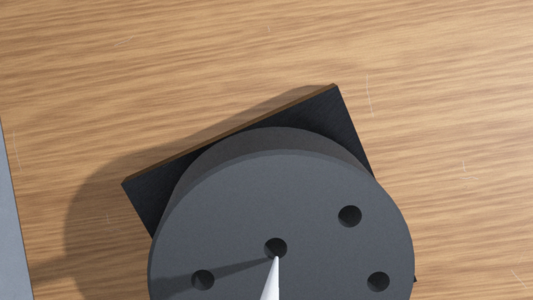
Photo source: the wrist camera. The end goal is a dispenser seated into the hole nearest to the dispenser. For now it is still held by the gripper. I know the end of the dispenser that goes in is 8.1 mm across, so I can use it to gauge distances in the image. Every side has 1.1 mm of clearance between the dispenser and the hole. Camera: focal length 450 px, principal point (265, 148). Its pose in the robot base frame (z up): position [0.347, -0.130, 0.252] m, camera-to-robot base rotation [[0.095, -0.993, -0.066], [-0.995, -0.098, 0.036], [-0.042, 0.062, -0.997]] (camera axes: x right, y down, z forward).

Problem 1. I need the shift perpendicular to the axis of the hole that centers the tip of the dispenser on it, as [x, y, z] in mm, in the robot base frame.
[3.7, 0.7, 0.8]

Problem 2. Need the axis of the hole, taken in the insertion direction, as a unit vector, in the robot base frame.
[0.18, 0.11, -0.98]

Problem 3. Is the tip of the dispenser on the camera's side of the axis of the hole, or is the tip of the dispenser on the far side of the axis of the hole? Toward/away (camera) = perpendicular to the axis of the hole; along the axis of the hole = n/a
Far side

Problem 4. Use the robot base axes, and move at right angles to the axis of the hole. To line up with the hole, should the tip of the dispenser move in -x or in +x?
+x

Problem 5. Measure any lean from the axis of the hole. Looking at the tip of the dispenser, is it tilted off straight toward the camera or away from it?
Away

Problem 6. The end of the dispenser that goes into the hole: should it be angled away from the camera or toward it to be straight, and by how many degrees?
Toward the camera, 3.1°

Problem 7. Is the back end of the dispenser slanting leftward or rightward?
It slants leftward.

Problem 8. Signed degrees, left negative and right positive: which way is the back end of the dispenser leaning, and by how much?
-8.0°

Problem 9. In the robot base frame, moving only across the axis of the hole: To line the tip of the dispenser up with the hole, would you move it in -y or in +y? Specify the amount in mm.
+y, 0.7 mm

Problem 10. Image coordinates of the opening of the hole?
(275, 248)

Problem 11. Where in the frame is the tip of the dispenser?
(276, 257)

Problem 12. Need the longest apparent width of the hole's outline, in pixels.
24 px

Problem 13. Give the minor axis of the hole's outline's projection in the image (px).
22 px

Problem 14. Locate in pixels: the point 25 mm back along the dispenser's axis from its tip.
(271, 288)

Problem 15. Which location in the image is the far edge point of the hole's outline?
(277, 259)

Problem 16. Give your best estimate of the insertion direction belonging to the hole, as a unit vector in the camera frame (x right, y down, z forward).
[-0.05, -0.25, 0.97]

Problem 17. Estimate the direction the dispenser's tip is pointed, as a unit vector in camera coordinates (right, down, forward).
[0.10, -0.22, 0.97]

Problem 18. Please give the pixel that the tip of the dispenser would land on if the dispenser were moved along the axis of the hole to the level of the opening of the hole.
(276, 256)
